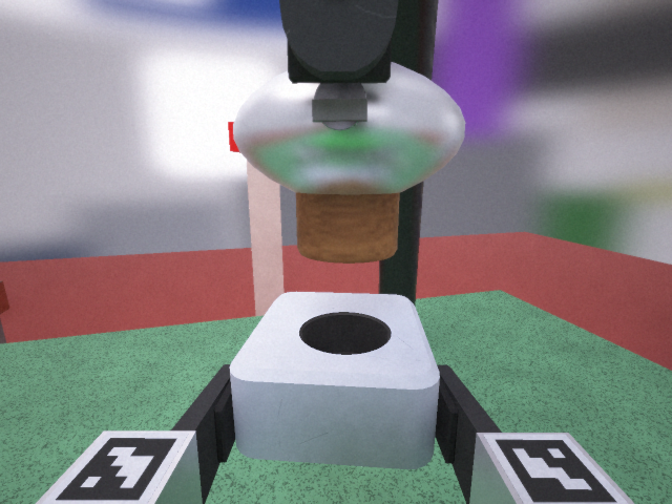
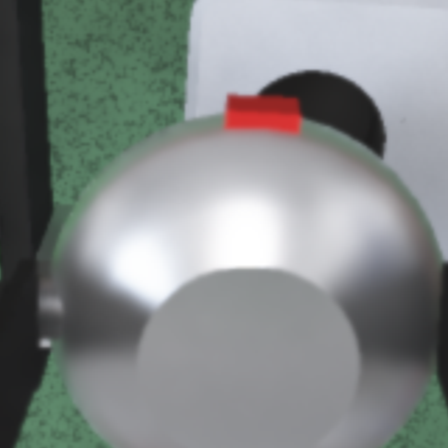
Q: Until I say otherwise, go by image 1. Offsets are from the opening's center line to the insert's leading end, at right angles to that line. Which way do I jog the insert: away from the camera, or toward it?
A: away
